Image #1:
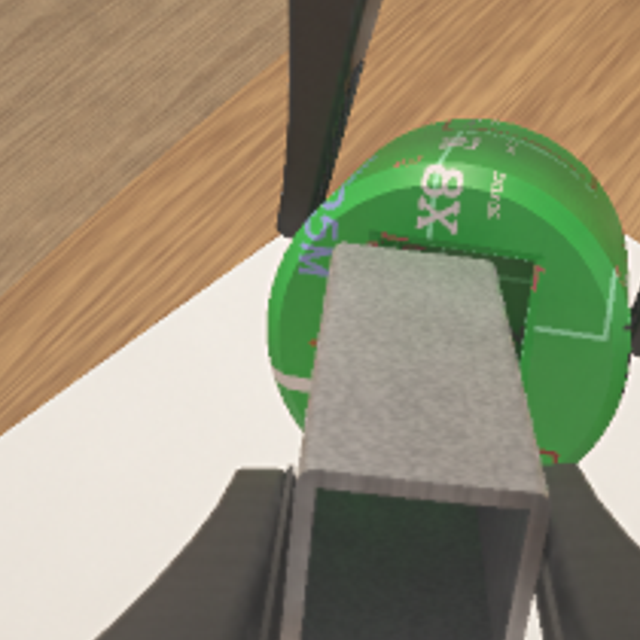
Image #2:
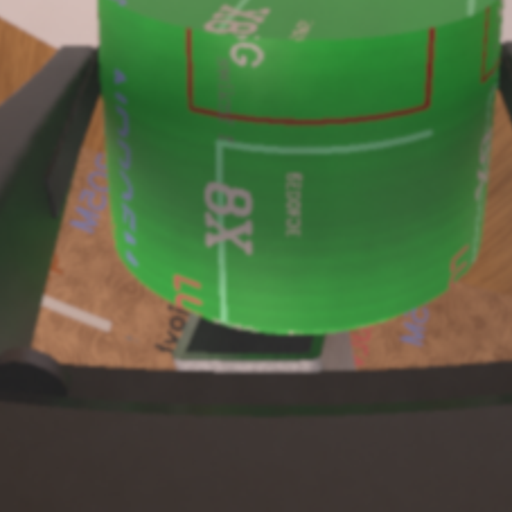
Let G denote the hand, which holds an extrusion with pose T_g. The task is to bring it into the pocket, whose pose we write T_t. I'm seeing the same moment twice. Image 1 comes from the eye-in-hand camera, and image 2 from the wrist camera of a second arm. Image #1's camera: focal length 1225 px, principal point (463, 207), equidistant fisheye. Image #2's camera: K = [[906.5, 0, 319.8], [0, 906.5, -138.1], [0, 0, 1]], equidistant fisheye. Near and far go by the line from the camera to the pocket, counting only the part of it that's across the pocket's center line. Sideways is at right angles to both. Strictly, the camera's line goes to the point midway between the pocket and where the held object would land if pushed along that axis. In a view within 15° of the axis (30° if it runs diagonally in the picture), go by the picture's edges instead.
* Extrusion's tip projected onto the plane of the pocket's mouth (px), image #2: (258, 253)
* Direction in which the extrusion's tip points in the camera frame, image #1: [-0.05, -0.27, 0.96]
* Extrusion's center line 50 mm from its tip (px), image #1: (409, 541)
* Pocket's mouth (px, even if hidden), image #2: (292, 246)

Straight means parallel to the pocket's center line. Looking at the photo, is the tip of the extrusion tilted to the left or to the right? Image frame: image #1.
To the left.

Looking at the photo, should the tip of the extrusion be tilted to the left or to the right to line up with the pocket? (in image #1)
To the right.

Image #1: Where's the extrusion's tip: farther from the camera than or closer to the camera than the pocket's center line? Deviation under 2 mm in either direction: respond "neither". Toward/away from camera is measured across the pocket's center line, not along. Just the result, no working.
neither

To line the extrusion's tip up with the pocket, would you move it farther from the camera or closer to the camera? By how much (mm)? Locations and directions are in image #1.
Farther, 1 mm
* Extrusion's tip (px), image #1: (405, 328)

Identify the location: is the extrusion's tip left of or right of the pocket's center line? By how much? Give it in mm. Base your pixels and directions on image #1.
Left, 5 mm
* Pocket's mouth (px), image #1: (446, 326)
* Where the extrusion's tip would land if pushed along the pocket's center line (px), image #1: (418, 302)

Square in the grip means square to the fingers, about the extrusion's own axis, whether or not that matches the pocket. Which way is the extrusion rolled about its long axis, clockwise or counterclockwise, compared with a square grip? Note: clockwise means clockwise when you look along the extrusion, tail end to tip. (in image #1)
Clockwise

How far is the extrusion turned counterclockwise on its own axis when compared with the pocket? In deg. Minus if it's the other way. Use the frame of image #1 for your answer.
-1
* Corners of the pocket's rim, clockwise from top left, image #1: (378, 241), (533, 264), (513, 409), (363, 385)
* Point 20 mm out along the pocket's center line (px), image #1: (424, 382)
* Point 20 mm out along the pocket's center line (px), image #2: (291, 358)
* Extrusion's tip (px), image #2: (258, 315)
